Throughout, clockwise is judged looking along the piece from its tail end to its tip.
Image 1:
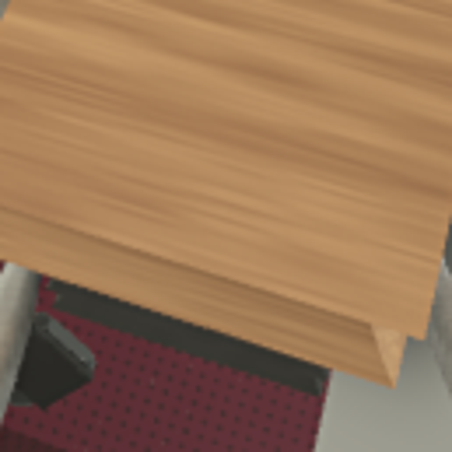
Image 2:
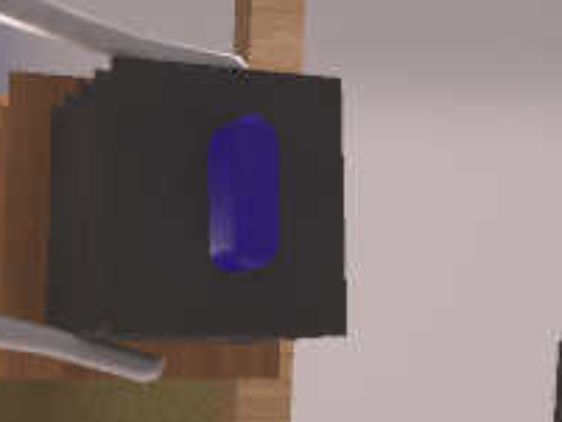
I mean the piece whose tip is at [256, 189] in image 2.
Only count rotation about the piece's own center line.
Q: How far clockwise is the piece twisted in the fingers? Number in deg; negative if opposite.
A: 17
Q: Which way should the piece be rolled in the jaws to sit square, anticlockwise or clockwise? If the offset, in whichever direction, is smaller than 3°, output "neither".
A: Anticlockwise
